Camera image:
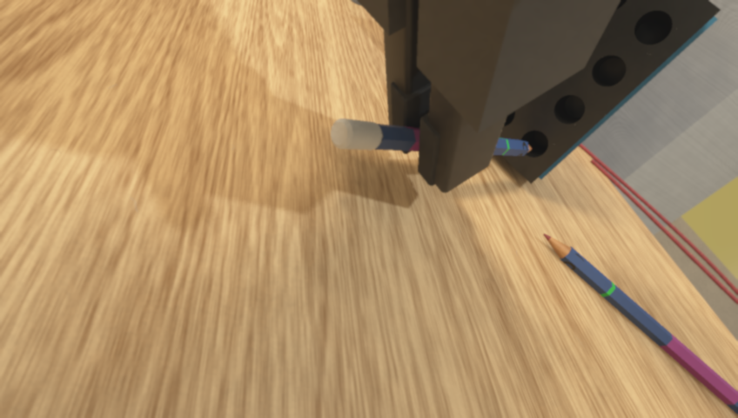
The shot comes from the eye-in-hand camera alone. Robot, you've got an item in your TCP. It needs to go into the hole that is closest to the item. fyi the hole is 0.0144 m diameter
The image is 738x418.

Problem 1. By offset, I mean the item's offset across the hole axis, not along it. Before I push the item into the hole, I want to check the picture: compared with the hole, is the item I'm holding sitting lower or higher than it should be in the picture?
lower
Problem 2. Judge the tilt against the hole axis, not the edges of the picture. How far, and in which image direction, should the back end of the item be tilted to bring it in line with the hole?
9.4° to the right
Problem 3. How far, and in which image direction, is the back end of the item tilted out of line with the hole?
9.4° to the left
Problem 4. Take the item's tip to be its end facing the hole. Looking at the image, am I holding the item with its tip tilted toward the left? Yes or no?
No
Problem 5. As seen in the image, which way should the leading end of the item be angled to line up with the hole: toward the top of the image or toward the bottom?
top
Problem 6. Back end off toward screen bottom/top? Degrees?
Toward screen top, 8.6°
